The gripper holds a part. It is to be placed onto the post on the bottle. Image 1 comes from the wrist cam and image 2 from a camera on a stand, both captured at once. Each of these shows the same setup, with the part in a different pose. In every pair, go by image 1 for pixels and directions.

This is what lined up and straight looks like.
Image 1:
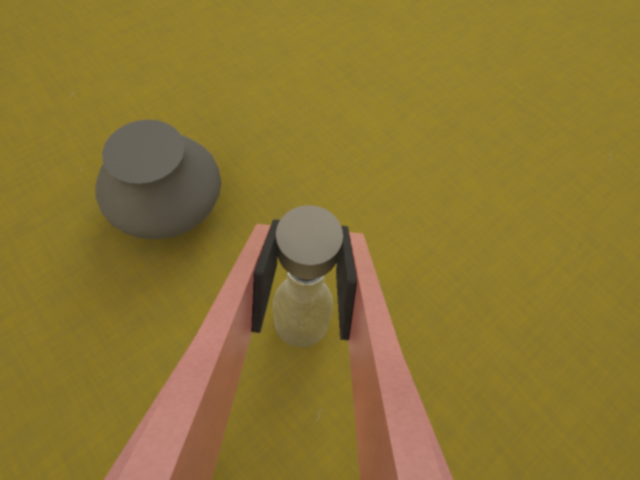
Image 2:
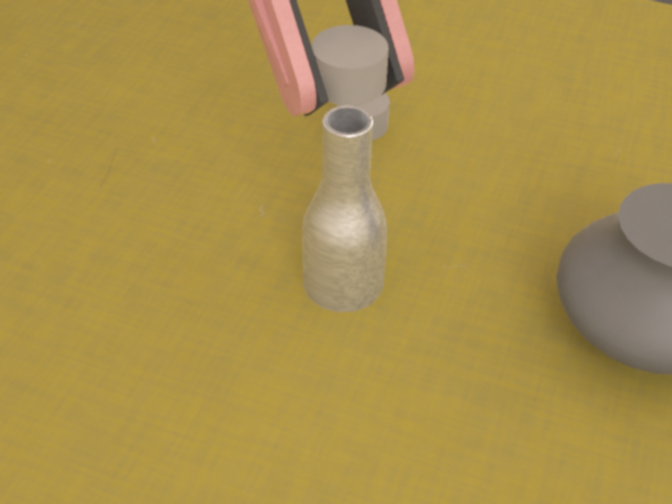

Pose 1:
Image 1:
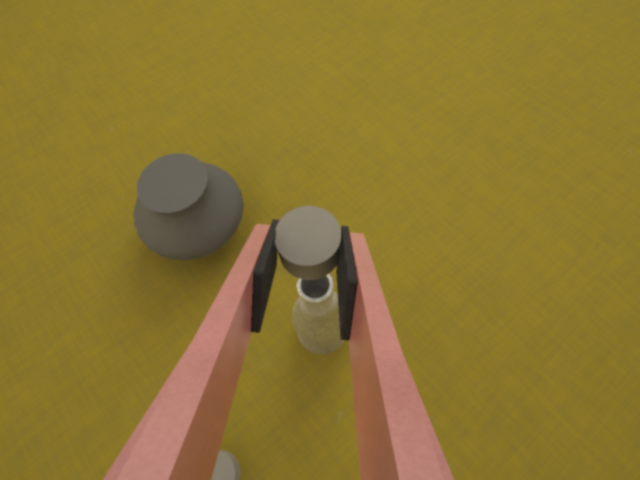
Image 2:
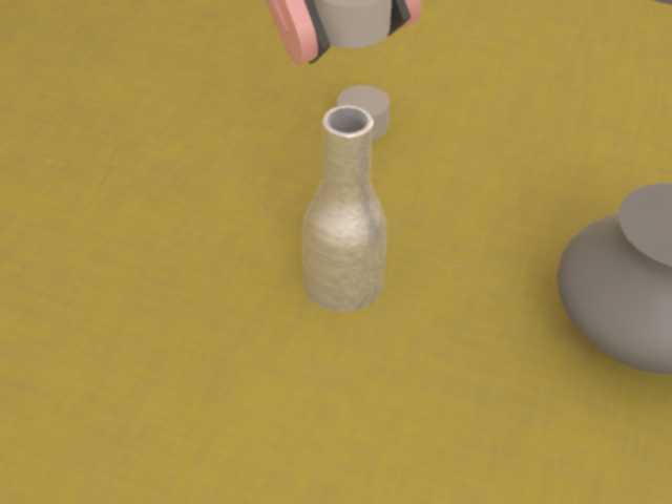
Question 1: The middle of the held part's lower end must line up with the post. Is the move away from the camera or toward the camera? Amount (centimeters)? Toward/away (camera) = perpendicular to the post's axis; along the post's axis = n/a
Toward, 0.02 cm
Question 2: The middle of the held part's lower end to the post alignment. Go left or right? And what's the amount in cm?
Left, 0.01 cm
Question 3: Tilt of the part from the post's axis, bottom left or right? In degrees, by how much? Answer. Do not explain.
Left, 0.1 deg
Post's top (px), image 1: (315, 284)
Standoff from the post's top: 2.91 cm

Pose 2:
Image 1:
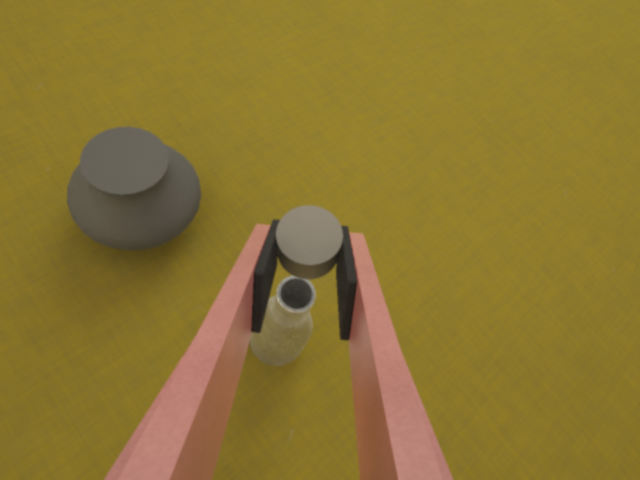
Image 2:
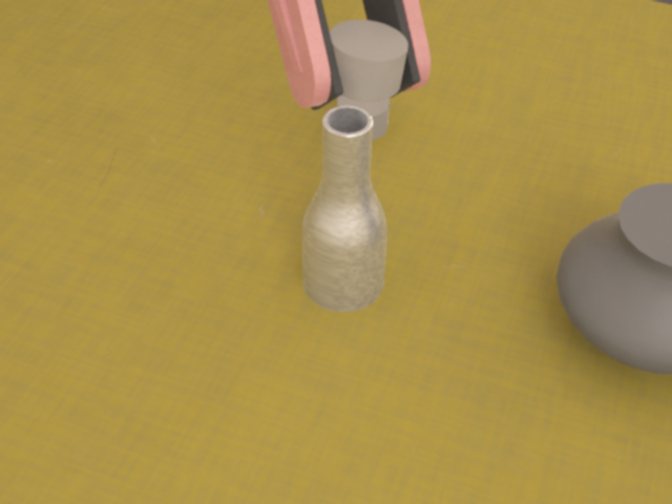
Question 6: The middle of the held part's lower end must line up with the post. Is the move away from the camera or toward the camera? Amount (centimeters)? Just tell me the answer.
Toward, 0.75 cm
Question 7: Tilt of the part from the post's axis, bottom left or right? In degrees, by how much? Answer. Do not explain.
Right, 7.0 deg
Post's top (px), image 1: (296, 293)
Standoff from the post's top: 1.81 cm
